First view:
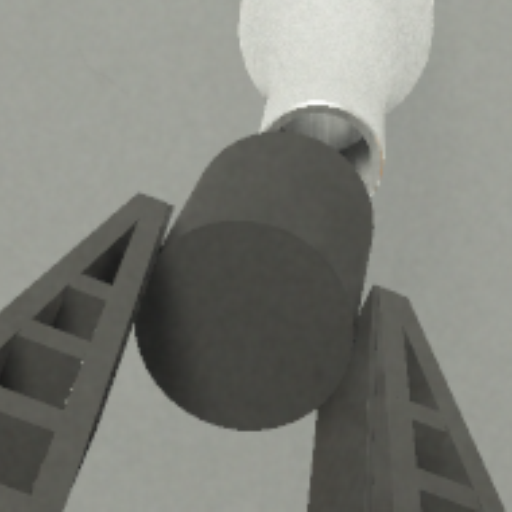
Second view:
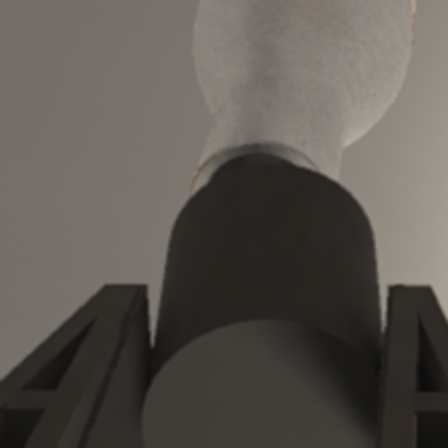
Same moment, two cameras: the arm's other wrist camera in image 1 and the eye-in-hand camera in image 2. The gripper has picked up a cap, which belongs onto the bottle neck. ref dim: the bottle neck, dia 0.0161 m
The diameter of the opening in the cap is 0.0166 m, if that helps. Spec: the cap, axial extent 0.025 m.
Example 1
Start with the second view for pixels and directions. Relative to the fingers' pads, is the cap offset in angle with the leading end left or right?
Left
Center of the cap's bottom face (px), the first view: (282,219)
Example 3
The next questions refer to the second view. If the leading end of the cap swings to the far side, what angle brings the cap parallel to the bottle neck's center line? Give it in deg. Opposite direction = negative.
2.3
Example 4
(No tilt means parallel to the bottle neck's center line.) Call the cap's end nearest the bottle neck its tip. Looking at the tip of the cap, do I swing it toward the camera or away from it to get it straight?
Away
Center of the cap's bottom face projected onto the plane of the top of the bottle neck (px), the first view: (291,167)
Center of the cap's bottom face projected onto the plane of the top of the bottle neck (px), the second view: (286,190)
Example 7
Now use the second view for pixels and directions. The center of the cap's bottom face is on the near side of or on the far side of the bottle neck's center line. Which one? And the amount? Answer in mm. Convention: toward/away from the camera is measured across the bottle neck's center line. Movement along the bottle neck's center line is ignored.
3 mm to the near side
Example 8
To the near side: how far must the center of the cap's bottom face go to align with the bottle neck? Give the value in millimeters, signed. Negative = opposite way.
-3
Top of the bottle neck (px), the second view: (260,206)
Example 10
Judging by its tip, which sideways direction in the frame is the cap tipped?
Left
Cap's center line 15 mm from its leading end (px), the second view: (269,346)
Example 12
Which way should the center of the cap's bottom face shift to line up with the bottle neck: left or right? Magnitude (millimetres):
2 mm left
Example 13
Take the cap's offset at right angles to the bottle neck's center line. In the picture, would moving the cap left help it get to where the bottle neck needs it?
Yes
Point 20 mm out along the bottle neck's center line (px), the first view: (308,244)
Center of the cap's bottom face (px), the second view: (272,252)
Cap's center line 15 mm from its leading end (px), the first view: (261,277)
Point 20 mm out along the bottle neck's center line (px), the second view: (235,307)
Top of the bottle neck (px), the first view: (318,162)
